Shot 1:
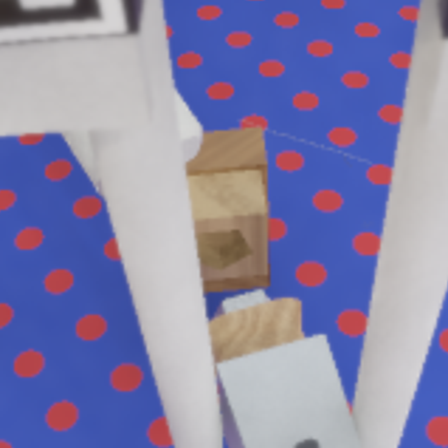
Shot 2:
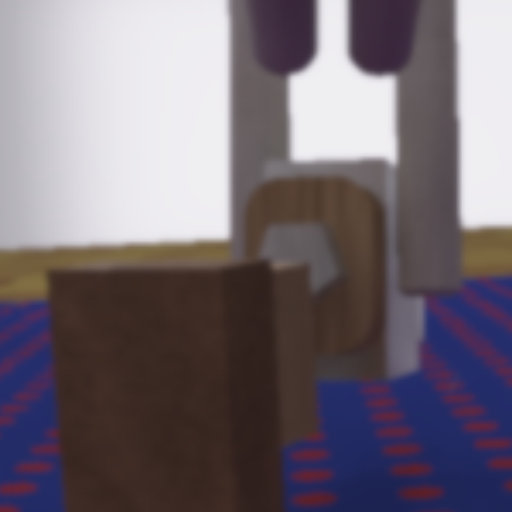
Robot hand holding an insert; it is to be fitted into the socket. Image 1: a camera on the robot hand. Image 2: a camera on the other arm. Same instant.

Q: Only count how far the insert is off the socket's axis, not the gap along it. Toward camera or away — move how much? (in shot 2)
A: 1.5 mm toward the camera.

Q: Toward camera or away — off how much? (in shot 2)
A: 1.5 mm away from the camera.

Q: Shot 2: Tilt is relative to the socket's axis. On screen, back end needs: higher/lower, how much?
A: Higher, 6°

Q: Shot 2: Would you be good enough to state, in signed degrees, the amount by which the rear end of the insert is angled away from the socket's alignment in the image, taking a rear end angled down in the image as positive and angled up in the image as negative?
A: +6°

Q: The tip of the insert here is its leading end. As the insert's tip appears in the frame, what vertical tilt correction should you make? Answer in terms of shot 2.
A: Tip tilted down

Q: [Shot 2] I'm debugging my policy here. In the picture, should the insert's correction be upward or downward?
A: Downward

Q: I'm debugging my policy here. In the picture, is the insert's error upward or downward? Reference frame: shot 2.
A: Upward

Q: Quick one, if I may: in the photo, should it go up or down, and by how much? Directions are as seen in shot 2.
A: Down, 9.1 mm

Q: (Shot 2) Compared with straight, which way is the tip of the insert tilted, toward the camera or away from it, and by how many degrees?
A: Toward the camera, 13°

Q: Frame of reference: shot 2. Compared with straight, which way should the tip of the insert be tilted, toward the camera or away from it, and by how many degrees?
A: Away from the camera, 13°

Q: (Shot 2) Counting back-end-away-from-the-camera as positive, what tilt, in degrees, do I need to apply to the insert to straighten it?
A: -13 degrees
